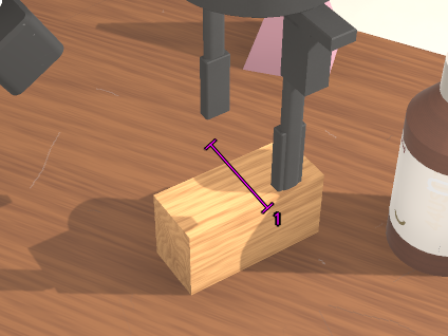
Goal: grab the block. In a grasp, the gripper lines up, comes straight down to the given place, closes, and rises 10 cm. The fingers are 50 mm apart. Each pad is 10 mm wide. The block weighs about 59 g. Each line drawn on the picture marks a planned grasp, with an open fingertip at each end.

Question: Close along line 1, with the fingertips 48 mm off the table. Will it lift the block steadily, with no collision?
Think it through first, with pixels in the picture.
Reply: Open fingertips: [210, 144] and [267, 208]
Way in: clear.
Between the pads: nothing. They close 7 mm short of it.
Answer: No
